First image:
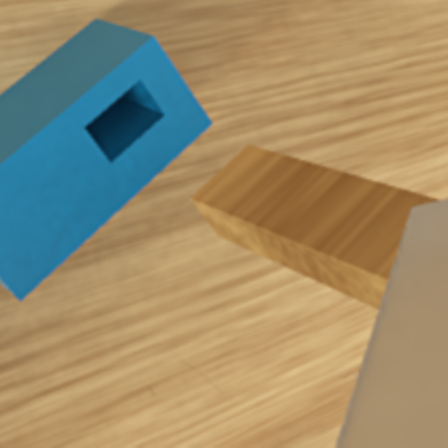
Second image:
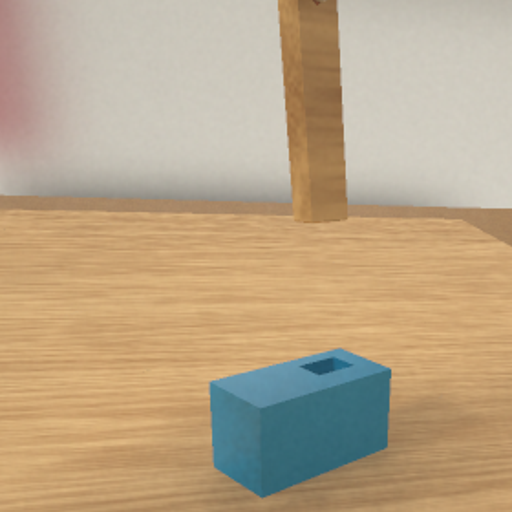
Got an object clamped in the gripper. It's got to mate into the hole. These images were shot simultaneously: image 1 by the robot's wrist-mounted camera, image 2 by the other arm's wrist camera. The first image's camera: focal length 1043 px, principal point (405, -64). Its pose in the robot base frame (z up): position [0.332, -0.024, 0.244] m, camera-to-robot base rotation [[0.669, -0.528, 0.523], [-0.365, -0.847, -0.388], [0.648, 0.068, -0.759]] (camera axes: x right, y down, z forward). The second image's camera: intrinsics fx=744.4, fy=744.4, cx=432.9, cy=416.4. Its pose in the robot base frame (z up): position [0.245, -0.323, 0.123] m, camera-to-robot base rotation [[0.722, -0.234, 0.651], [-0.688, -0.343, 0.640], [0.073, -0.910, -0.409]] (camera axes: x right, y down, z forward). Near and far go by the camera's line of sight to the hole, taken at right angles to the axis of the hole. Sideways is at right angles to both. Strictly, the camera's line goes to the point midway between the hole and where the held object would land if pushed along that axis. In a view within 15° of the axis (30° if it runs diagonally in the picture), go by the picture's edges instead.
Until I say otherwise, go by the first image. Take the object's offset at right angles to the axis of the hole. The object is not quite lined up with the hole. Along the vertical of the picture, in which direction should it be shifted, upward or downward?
Upward

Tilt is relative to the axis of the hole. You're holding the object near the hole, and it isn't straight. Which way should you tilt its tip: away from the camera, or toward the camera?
toward

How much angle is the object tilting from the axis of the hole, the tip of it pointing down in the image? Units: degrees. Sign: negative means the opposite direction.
+3

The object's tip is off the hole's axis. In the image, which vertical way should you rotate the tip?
Up

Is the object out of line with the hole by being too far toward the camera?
Yes

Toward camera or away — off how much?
1 mm toward the camera.
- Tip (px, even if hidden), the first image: (231, 189)
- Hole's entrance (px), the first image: (125, 121)
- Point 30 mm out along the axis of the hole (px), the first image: (192, 151)
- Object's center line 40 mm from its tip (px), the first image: (352, 233)
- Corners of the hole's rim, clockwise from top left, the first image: (83, 127), (140, 79), (165, 114), (110, 163)
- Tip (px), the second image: (321, 221)
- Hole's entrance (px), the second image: (326, 365)
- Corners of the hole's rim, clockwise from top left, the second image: (298, 366), (333, 356), (354, 365), (319, 375)
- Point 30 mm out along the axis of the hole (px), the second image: (328, 280)
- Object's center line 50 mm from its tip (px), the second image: (310, 45)
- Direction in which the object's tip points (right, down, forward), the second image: [0.01, 0.94, 0.34]
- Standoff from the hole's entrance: 50 mm
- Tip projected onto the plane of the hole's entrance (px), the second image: (319, 368)
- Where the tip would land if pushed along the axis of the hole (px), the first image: (114, 132)
